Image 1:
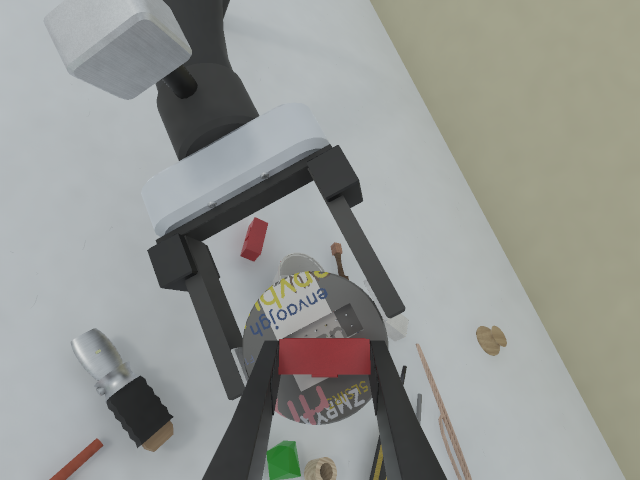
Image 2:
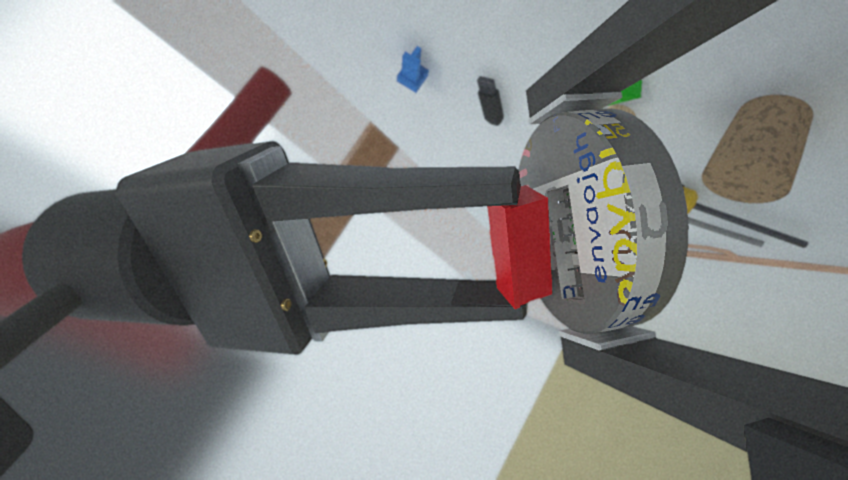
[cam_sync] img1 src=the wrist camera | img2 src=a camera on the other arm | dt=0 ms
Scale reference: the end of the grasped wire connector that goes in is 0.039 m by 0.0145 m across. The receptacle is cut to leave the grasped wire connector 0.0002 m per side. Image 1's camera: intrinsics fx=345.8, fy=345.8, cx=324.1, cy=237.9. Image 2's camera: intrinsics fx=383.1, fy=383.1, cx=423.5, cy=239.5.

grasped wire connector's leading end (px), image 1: (324, 353)
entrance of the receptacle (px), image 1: (322, 334)
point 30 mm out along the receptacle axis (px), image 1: (312, 342)
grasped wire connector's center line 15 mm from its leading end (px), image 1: (324, 356)
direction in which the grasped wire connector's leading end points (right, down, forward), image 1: [0.00, 0.23, 0.97]
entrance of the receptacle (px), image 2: (564, 244)
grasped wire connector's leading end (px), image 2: (539, 240)
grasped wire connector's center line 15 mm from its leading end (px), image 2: (502, 252)
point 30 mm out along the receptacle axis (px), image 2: (481, 257)
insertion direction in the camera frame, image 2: [0.98, -0.13, 0.15]
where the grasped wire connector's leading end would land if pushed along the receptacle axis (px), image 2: (552, 238)
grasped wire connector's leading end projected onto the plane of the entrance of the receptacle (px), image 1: (325, 351)
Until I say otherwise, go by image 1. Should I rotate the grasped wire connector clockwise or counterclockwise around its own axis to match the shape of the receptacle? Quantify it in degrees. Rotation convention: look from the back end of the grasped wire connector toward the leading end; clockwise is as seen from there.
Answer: counterclockwise, 27°
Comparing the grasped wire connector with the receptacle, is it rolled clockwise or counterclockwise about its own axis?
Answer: clockwise
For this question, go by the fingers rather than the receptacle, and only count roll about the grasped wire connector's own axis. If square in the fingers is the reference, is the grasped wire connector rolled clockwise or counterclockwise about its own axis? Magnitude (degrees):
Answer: 0°
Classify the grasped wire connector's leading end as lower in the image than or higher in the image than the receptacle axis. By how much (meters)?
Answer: lower, 0.009 m
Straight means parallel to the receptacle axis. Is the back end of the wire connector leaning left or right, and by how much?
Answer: Right, 8°
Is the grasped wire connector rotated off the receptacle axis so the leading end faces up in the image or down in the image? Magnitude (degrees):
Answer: down, 4°
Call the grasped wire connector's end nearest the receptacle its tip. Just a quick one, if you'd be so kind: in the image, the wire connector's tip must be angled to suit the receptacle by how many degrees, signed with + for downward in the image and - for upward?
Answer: -4°
